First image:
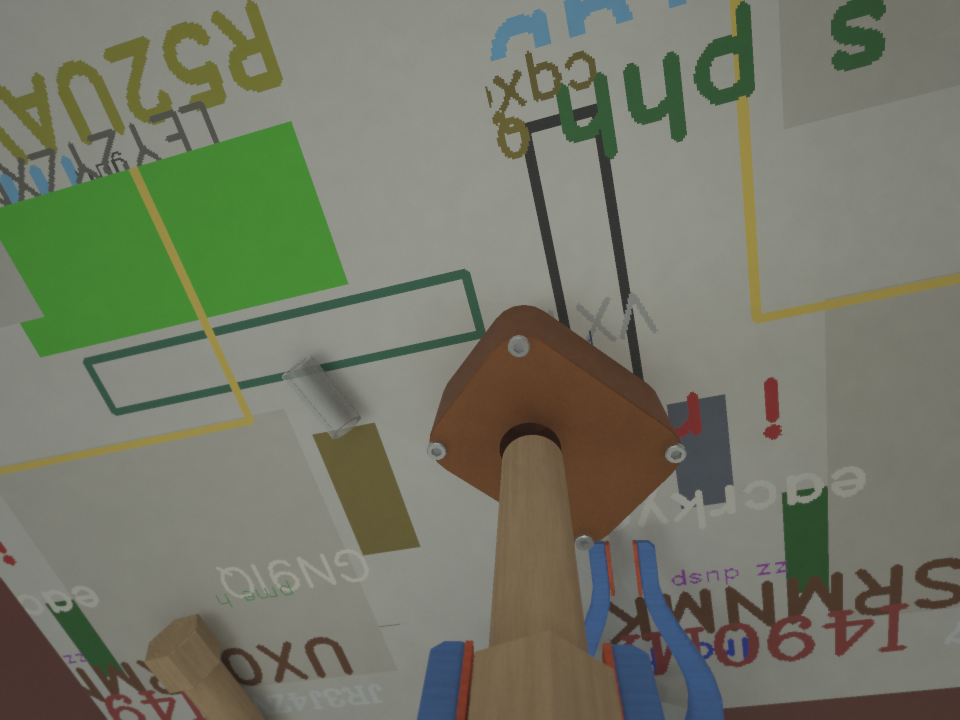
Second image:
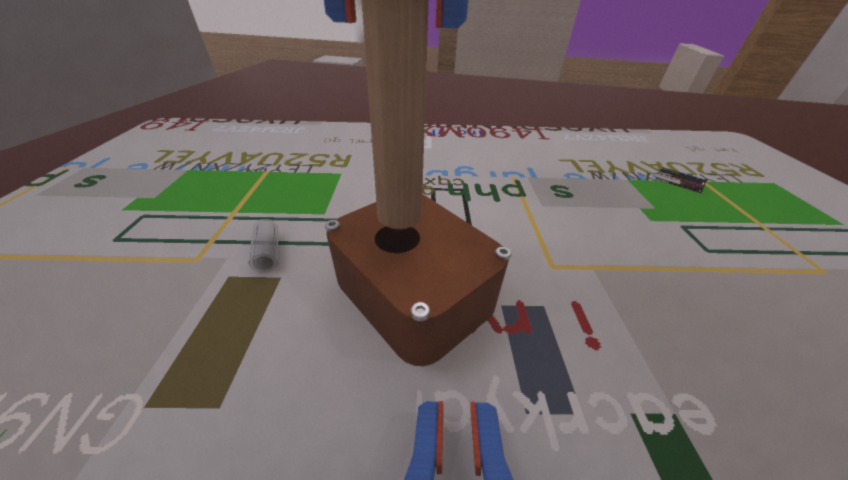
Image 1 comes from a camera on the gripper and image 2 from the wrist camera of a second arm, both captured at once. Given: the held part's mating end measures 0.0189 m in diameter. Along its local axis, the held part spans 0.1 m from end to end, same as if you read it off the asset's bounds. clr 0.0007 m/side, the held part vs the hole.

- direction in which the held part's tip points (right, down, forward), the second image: [-0.03, 0.78, 0.62]
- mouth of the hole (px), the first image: x=530, y=449
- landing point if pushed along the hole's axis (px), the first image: x=532, y=443
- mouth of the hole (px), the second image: x=397, y=237
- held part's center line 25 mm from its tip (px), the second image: x=398, y=165
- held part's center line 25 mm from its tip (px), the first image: x=533, y=507
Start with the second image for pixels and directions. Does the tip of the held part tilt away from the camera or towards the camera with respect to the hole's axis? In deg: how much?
2° towards
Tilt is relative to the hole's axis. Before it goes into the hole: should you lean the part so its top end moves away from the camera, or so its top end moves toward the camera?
toward
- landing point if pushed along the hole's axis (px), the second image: x=400, y=234
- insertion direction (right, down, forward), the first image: [0.07, -0.39, 0.92]
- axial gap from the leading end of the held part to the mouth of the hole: 8.8 mm
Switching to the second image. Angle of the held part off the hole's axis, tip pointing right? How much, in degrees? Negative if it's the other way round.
-1
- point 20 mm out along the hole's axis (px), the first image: x=530, y=486
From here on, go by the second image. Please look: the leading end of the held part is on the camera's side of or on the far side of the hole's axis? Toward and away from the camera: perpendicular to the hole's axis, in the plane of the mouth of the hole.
far side
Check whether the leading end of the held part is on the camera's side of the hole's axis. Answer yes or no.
no
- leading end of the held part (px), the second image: x=399, y=219
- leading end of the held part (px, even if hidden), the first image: x=532, y=458
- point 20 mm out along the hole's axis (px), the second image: x=395, y=199
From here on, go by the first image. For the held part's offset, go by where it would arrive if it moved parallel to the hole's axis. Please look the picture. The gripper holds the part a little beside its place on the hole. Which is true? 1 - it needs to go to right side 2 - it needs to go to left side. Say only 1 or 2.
2
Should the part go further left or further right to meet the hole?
left
